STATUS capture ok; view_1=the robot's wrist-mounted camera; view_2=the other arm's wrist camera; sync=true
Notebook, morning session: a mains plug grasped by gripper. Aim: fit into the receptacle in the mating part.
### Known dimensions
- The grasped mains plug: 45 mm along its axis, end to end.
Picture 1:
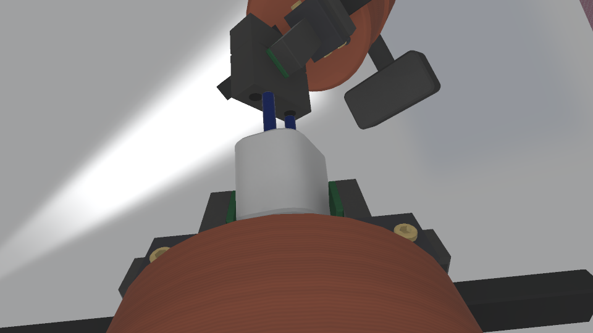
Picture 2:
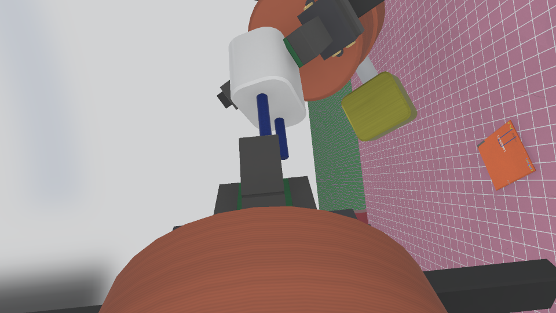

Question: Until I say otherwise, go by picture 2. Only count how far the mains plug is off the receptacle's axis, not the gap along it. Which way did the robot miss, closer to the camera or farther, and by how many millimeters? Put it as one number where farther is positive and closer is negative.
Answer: +3 mm
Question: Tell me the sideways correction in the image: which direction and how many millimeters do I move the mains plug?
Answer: Left, 5 mm
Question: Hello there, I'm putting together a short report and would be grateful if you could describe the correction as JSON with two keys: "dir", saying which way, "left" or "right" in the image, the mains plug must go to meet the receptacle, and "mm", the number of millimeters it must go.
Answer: {"dir": "left", "mm": 5}
